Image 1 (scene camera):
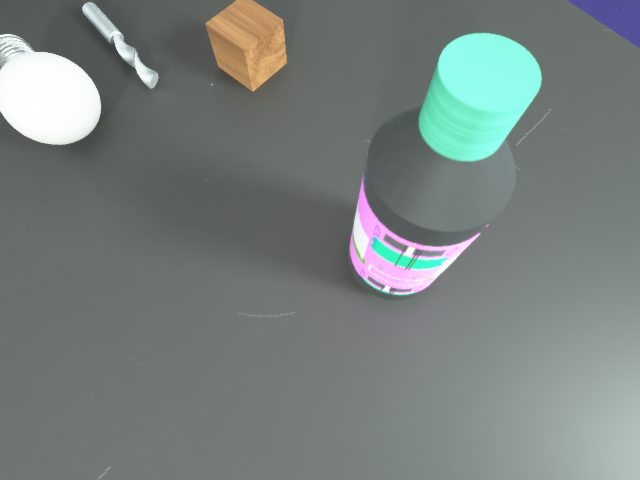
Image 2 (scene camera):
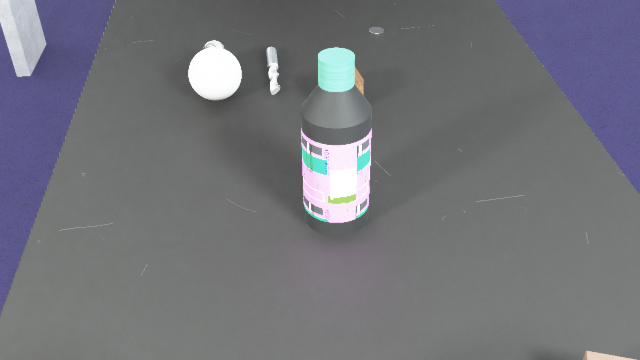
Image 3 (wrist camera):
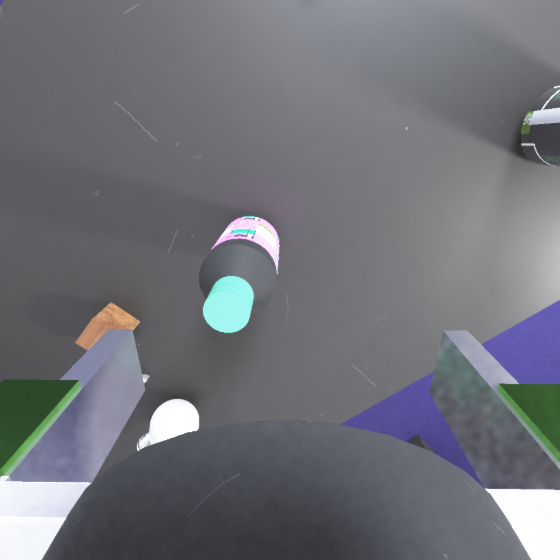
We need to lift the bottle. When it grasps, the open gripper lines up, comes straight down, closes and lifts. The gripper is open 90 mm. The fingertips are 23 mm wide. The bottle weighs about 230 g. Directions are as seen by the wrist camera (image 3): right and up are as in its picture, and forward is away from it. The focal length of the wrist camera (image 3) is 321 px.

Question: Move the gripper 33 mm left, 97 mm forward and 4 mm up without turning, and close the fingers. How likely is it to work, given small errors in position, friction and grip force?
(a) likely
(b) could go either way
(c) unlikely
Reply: b

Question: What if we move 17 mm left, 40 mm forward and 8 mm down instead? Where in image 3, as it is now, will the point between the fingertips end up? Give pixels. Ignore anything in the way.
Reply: (245, 355)

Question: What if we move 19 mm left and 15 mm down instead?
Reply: (224, 408)
